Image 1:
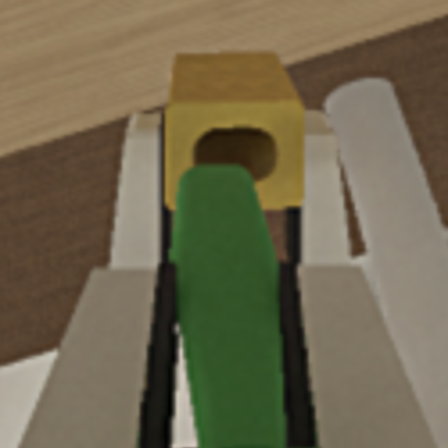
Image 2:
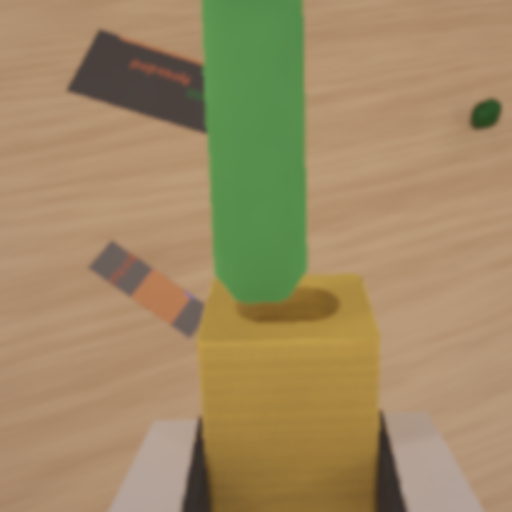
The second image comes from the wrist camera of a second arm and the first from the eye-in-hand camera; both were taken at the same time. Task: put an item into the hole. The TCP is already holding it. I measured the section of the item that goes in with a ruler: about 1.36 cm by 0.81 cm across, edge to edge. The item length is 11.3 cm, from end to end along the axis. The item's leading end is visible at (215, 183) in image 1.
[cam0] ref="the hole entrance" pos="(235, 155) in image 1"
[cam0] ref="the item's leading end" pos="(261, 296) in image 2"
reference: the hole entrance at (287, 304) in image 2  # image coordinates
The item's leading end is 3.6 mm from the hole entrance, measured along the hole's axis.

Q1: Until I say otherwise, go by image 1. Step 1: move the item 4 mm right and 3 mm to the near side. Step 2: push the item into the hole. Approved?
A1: Not yet. Swing the item's rear end 6° to the far side, pivoting on its leading end. Then make that move, and guide it straight in.
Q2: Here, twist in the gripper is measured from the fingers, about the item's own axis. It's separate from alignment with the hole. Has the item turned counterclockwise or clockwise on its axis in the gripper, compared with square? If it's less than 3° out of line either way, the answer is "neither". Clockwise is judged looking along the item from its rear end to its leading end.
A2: neither
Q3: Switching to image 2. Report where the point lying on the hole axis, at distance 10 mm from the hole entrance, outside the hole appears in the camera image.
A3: (286, 243)
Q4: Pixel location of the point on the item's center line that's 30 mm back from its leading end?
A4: (255, 86)
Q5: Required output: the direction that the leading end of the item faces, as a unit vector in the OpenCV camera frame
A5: [0.02, 0.98, 0.17]
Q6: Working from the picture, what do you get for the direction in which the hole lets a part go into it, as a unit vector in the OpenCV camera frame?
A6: [0.02, 0.96, 0.28]
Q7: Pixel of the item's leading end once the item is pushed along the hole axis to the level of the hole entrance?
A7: (262, 318)
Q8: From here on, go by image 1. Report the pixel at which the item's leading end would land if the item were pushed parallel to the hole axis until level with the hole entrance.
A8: (214, 176)
